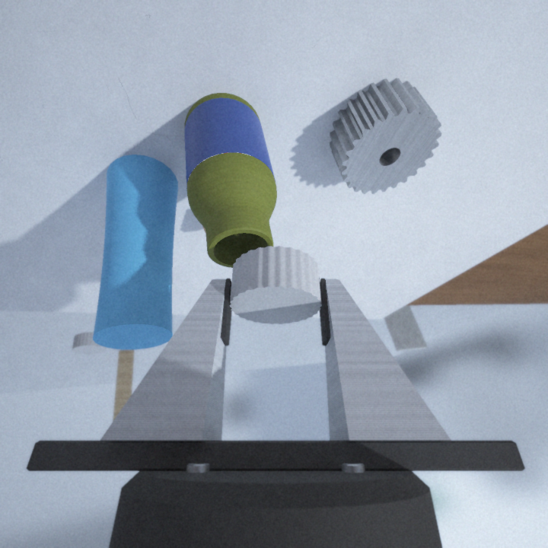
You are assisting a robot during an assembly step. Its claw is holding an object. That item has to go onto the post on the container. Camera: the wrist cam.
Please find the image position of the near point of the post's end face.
[236, 230]

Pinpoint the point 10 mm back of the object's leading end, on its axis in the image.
[275, 297]

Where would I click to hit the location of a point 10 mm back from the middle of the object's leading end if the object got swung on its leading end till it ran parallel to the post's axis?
[280, 296]

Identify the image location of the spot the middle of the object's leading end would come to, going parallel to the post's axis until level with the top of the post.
[271, 249]

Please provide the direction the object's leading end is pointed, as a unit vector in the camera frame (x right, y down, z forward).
[0.00, -0.87, 0.49]

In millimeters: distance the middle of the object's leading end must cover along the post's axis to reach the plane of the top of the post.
9.2 mm

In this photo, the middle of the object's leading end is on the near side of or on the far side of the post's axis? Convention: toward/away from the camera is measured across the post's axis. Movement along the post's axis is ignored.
far side

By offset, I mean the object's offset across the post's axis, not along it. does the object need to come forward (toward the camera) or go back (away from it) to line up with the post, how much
forward, 2.7 mm

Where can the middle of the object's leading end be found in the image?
[275, 271]

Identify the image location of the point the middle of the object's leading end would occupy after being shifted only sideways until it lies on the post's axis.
[244, 272]

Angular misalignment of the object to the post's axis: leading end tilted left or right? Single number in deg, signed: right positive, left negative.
10

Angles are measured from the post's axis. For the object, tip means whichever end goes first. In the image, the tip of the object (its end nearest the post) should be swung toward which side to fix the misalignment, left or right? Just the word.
left

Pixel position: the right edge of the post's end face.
[272, 245]

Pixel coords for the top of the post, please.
[241, 250]
